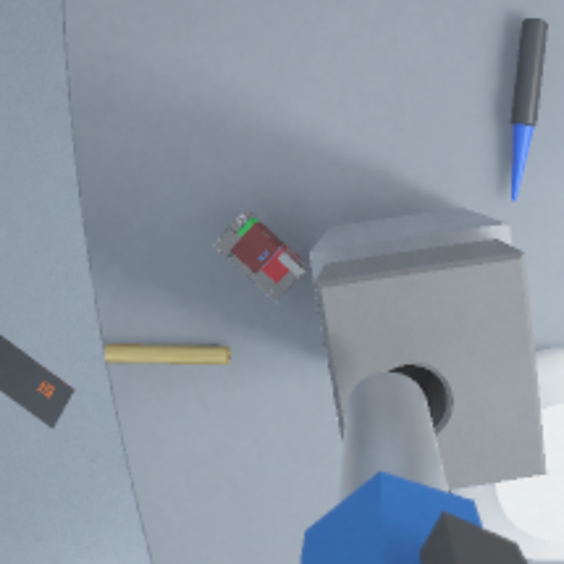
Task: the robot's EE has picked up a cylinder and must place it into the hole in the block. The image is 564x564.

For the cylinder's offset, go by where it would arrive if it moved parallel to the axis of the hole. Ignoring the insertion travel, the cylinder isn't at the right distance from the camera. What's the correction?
Move it farther from the camera.
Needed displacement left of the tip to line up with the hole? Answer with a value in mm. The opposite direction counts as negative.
-6
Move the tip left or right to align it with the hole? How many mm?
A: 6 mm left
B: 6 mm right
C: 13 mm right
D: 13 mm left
B
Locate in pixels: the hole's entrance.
(410, 403)
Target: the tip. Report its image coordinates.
(387, 409)
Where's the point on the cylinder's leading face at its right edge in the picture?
(419, 405)
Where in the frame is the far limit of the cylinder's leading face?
(390, 439)
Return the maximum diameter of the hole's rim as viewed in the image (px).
76
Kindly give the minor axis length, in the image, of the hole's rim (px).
72
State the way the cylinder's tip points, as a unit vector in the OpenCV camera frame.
[-0.08, -0.26, 0.96]
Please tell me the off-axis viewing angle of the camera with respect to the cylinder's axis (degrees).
17
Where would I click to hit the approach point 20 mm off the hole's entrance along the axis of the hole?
(414, 426)
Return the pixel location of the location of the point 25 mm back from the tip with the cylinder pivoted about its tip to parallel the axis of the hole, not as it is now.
(389, 443)
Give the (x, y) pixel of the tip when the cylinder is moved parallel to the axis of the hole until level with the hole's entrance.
(385, 390)
